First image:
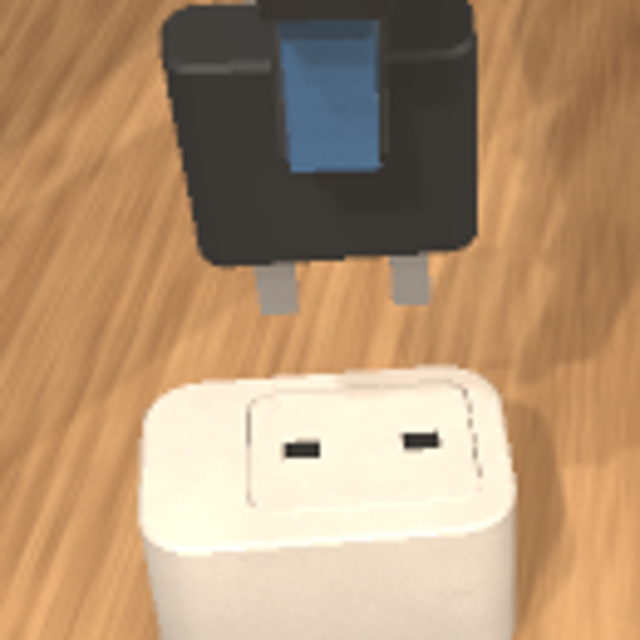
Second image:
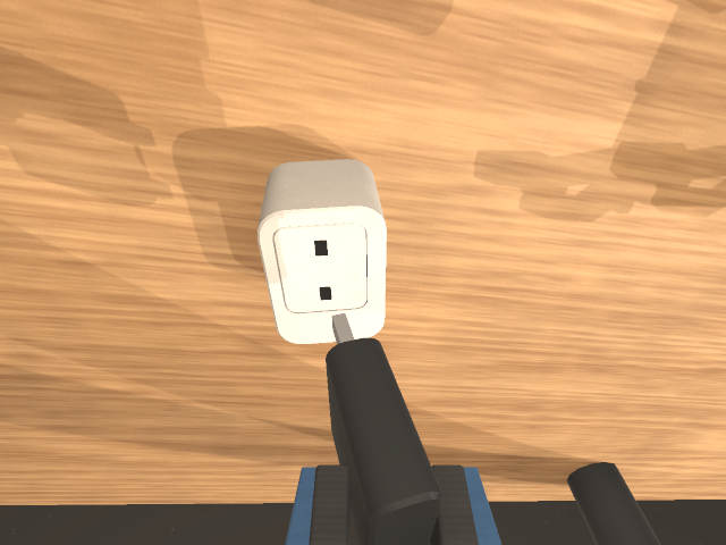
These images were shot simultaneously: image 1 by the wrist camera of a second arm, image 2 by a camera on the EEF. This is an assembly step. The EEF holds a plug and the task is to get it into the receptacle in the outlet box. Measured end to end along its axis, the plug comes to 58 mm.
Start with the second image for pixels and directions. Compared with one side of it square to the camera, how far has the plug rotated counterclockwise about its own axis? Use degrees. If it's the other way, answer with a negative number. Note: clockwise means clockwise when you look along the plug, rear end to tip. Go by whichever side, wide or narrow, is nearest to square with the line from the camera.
-9
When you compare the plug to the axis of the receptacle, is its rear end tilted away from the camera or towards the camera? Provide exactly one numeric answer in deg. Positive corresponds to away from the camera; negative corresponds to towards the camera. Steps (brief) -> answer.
If it were straight, the plug would be seen about 48° from end-on
It's seen about 50° from end-on
Its rear end leans 50 - 48 = 2° away from the camera, so its tip points towards the camera
=> 2
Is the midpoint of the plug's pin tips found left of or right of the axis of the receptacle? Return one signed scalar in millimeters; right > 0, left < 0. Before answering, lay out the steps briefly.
Tip at (339, 344), receptacle at (323, 271)
Gap along the axis ≈ 36.2 mm
Pushed straight in, it lands at (335, 273)
Its miss has a component of 11.6 px right
Scale that way ≈ 2.63 px/mm
Offset = 11.6 / 2.63 = 4.4 mm
=> 4.4
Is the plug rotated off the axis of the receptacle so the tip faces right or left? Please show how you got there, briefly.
Tip at (339, 344)
50 mm back along its center line: (390, 509)
If it were straight, that would be at (350, 515)
The difference has a component of 41.0 px right
At about 4.45 px/mm, that's 41.0 / 4.45 = 9.2 mm
Its rear end leans asin(9.2 / 50) = 11° that way, so its tip points left
=> left
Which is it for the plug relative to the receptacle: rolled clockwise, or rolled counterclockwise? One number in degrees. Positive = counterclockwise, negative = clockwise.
-1
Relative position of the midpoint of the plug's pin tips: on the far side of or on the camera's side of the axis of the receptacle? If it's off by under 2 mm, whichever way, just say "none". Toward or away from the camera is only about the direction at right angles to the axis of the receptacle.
none
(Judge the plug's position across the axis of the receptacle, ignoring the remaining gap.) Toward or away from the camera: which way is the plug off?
Away from the camera
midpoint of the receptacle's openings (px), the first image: (361, 445)
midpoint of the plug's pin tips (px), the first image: (345, 302)
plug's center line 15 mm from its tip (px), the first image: (339, 240)
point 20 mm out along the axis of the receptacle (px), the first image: (356, 360)
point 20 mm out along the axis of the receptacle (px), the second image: (324, 308)
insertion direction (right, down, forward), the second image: [-0.09, -0.62, 0.78]
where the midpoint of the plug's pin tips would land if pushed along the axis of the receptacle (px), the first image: (356, 461)
